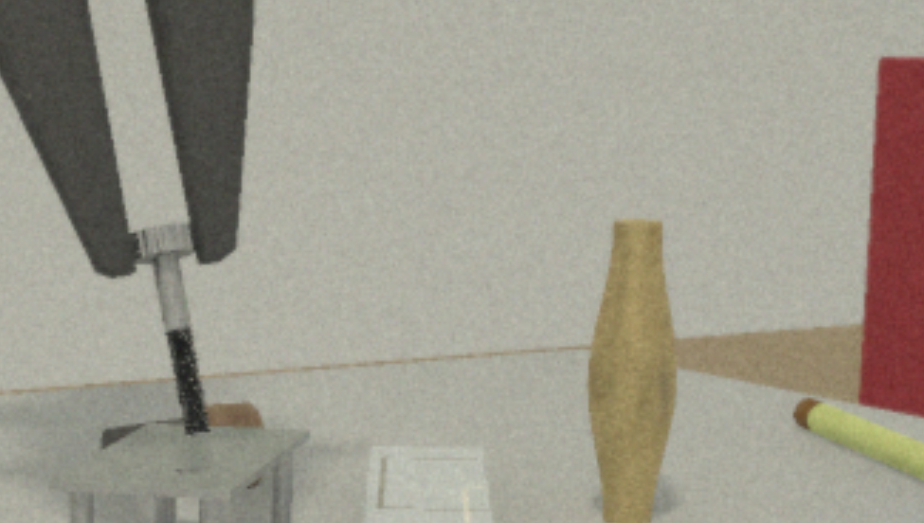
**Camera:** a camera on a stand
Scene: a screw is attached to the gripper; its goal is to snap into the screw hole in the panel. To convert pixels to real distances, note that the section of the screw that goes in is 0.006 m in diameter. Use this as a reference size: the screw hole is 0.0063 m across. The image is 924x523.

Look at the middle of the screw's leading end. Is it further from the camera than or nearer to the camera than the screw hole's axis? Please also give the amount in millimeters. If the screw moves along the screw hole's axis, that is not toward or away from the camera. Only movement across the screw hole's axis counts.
Hard to tell from this view: somewhere between 11.0 mm nearer and 2.0 mm further. A closer look or another angle would help.
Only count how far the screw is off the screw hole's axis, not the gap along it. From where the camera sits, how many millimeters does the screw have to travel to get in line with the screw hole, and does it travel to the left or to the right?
1.9 mm, to the left
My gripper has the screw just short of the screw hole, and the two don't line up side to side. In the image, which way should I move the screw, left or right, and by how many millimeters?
Left, 1.9 mm
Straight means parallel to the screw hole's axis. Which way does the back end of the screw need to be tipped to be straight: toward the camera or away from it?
The back end needs to be tipped toward the camera.
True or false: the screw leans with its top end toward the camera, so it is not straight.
False
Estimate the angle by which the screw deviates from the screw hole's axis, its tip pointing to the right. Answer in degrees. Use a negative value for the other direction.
11
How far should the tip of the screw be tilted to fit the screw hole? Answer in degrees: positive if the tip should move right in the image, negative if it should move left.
-11°
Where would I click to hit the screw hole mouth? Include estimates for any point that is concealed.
(189, 470)
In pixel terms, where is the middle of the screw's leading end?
(198, 435)
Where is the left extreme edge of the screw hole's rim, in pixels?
(174, 470)
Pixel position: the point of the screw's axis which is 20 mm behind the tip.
(180, 341)
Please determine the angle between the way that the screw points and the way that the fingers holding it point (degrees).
0
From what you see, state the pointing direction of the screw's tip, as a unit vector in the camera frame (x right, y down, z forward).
[0.19, 0.98, -0.03]
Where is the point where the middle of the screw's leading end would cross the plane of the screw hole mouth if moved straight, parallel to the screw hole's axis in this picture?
(198, 471)
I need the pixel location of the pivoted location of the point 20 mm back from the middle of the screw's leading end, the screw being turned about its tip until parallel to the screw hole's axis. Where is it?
(198, 340)
